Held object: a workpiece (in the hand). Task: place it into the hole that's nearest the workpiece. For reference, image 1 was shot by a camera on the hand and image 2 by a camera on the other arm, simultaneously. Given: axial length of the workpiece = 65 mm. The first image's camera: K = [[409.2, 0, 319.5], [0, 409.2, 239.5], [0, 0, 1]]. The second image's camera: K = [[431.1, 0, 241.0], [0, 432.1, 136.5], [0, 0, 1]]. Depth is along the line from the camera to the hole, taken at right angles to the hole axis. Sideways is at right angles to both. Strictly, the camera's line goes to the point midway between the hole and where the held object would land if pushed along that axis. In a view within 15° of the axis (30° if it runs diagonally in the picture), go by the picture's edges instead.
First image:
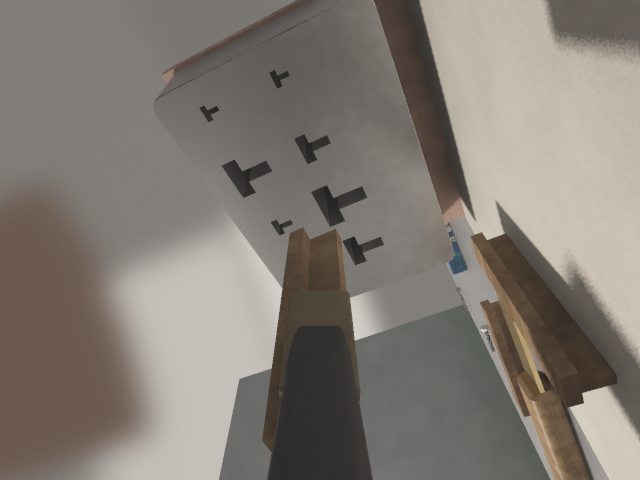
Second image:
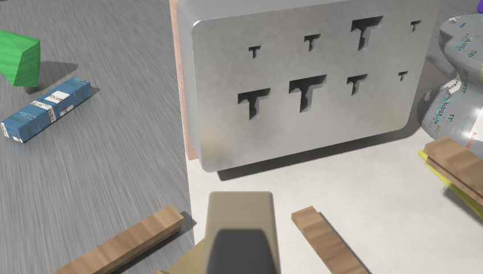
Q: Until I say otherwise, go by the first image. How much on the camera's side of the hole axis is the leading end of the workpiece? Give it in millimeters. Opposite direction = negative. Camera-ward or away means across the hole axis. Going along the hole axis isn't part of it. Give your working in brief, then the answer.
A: The first image: tip at (318, 242), hole at (314, 145)
The second image: tip at (432, 150), hole at (356, 85)
Let g be the gap along the axis, d the offset away from the first image's camera, and s the offset to the right in the first image
s ≈ -2.3 mm
In the first image it looks 27.2 mm out along the axis: 0.42 g + 0.91 d + 0.01 s = 27.2
In the second image it looks 43.9 mm out along the axis: 0.71 g - 0.64 d + 0.31 s = 43.9
Solving: g = 63.4 mm, d = 0.6 mm
=> -0.6
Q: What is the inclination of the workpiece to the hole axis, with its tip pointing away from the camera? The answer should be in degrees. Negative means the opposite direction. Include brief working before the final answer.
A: Tip at (318, 242)
20 mm back along its center line: (318, 281)
If it were straight, that would be at (323, 291)
The difference has a component of 9.4 px closer to the camera
At about 2.88 px/mm, that's 9.4 / 2.88 = 3.3 mm
Its back end leans asin(3.3 / 20) = 9° that way, so its tip points farther from the camera
=> +9
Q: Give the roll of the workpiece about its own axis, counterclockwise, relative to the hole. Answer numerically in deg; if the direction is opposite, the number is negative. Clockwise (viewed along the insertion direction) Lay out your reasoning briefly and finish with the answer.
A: Across its tip, its midline runs from (299, 250) to (338, 233)
Matched to the hole, that would run from (299, 249) to (338, 234)
So it's rolled about 1° counterclockwise
=> +1
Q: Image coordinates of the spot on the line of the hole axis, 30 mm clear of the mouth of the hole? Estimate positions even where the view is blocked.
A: (319, 182)
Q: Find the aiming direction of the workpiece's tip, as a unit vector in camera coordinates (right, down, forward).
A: [0.00, -0.48, 0.88]
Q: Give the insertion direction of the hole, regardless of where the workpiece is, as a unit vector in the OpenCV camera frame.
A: [-0.06, -0.61, 0.79]
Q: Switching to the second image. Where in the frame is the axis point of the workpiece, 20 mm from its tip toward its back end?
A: (470, 178)
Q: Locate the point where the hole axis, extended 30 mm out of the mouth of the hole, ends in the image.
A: (387, 114)
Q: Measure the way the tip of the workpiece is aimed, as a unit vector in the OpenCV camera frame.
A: [-0.48, -0.54, 0.69]
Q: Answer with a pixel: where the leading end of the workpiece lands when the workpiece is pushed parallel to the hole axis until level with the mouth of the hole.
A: (357, 81)
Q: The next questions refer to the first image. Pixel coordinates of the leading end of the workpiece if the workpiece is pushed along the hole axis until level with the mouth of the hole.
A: (309, 147)
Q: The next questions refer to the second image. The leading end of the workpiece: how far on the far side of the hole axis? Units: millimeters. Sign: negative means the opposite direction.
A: -1.4
